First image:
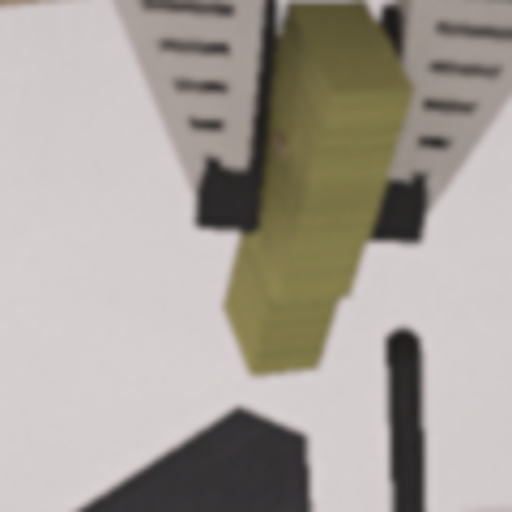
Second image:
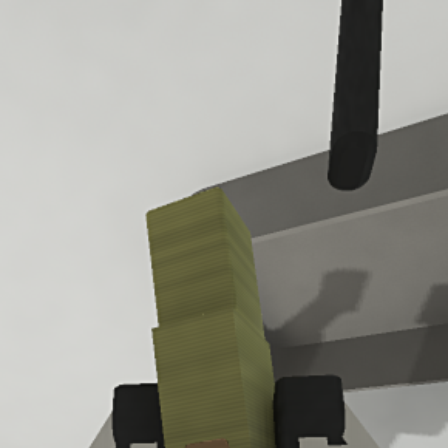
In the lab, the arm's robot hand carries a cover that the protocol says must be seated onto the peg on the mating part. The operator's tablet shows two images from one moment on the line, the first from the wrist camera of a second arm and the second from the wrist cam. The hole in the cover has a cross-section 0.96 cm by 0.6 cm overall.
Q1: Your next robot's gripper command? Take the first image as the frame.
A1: Tilt the cover's back end 14° to the left and 17° away from the viewer, pivoting on its leading end. Twist it 18° clockwise, as seen from its back end. Move the cover 18.5 mm to the right and 5.8 mm away from the viewer. Then slide it straight on.
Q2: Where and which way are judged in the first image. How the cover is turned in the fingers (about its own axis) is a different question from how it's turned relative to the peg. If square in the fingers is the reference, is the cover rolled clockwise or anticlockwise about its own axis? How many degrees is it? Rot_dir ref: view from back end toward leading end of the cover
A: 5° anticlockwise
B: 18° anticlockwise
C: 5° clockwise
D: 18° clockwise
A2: B
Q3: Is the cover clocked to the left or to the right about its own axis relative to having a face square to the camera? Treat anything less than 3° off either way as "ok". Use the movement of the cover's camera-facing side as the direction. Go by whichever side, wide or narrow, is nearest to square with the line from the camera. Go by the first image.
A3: Right
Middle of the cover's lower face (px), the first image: (270, 338)
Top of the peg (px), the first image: (403, 338)
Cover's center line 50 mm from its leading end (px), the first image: (347, 51)
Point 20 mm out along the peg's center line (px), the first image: (399, 211)
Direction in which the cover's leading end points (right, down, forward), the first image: [-0.23, 0.71, 0.66]
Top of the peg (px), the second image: (351, 169)
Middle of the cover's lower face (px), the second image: (200, 222)
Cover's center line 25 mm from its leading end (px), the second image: (223, 403)
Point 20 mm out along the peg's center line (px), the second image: (343, 300)
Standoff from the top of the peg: 4.5 mm
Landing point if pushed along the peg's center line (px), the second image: (204, 196)
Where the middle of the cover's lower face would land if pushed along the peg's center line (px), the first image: (272, 366)
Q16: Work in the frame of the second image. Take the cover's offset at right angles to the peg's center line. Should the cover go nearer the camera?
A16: Yes
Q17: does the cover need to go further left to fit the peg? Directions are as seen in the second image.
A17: no
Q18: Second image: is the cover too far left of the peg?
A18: yes
